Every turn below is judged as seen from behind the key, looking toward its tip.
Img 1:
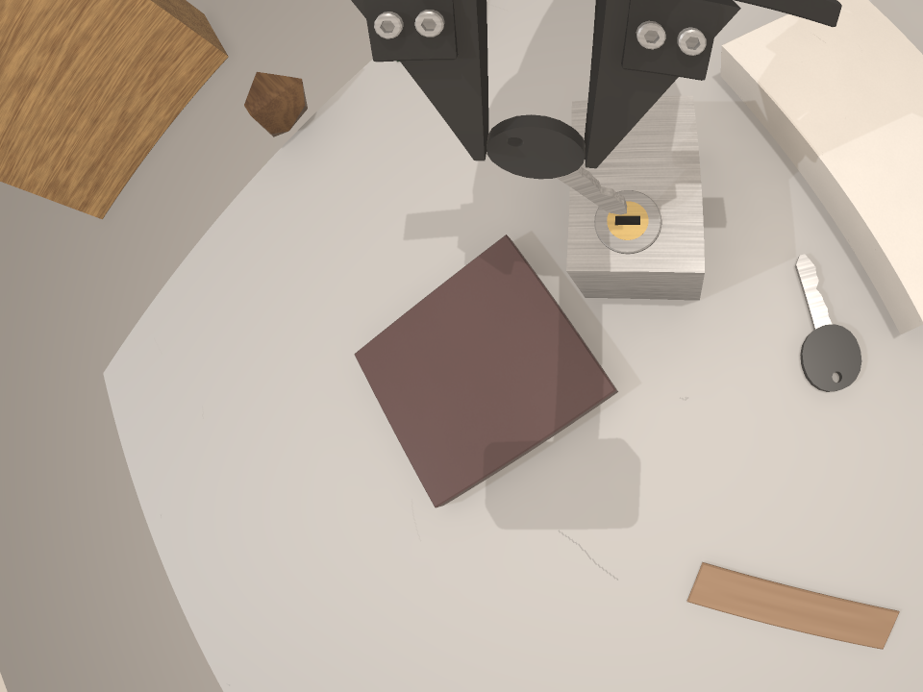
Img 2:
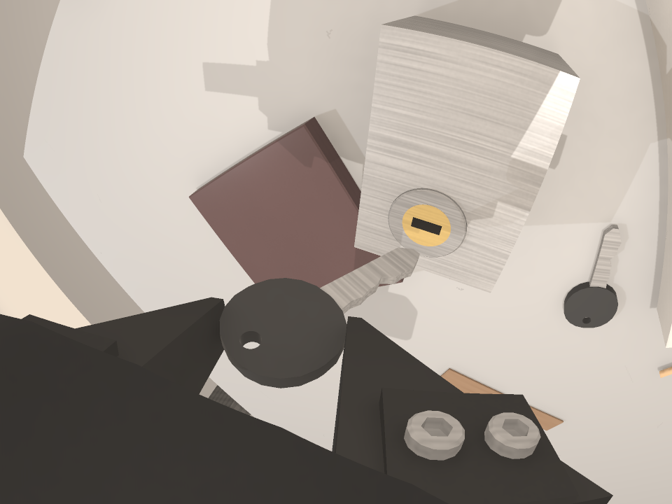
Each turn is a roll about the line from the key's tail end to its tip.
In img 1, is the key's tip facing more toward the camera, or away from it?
Away
